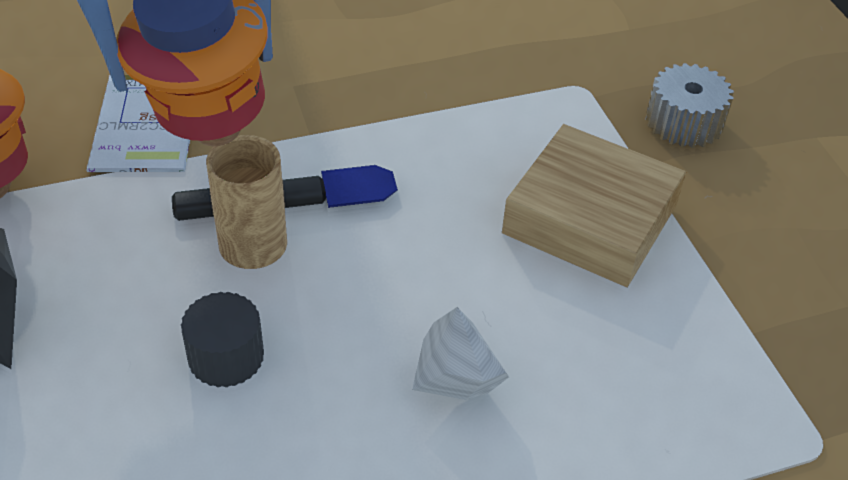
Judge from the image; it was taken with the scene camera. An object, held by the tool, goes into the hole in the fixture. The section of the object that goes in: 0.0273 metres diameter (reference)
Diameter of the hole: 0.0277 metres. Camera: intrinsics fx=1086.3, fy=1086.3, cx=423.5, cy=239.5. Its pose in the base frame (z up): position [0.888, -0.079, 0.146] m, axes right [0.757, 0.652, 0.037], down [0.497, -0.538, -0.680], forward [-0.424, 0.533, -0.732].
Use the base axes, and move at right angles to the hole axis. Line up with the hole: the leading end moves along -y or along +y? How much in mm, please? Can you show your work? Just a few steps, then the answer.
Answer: Move right ≈ 9.2 mm, along [0.61, 0.79, 0.00]
Move farther from the camera ≈ -0.8 mm, along [-0.79, 0.61, 0.00]
y: 9.2 × 0.79 + -0.8 × 0.61 = 6.8 mm
Answer: +y, 6.8 mm
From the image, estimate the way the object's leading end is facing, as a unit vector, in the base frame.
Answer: [-0.02, 0.13, -0.99]
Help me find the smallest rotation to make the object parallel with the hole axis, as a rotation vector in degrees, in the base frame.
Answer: [-8, -1, 0]
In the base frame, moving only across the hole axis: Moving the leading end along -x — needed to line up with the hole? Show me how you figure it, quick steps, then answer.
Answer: Move right ≈ 9.2 mm, along [0.61, 0.79, 0.00]
Move farther from the camera ≈ -0.8 mm, along [-0.79, 0.61, 0.00]
x: 9.2 × 0.61 + -0.8 × -0.79 = 6.2 mm
Answer: no
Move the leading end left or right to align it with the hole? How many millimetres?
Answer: right, 9.2 mm
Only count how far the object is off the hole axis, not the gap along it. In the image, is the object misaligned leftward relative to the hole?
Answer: Yes
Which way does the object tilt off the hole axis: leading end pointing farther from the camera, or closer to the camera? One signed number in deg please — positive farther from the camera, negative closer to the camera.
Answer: 6
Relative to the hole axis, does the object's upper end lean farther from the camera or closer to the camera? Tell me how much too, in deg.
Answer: closer, 6°
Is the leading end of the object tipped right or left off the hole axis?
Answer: right
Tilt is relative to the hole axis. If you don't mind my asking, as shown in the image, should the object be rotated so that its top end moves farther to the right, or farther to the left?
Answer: Its top end should move 5° farther to the right.
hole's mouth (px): x=243, y=159
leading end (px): x=217, y=128
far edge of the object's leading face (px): x=215, y=111
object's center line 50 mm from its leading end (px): x=193, y=40
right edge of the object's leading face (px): x=241, y=124
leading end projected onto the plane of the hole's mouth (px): x=221, y=160
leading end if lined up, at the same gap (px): x=239, y=127
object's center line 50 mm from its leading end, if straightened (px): x=204, y=30
